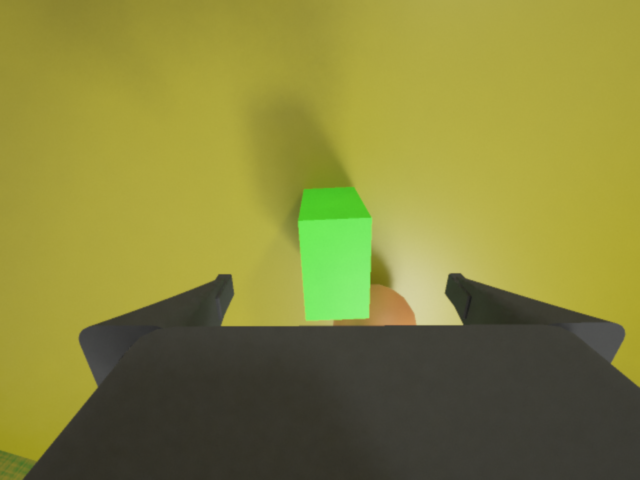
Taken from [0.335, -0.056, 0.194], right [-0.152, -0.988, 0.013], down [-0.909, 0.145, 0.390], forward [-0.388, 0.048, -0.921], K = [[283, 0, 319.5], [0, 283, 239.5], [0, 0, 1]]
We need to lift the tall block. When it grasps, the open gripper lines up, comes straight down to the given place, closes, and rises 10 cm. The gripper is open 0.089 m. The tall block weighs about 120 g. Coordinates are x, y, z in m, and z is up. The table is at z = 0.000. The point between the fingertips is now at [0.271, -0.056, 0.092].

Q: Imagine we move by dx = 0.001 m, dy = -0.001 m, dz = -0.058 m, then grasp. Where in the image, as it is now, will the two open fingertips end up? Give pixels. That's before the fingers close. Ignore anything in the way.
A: [260, 230] and [408, 230]

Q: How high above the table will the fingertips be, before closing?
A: 0.035 m

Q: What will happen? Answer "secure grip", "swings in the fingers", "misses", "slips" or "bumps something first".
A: secure grip
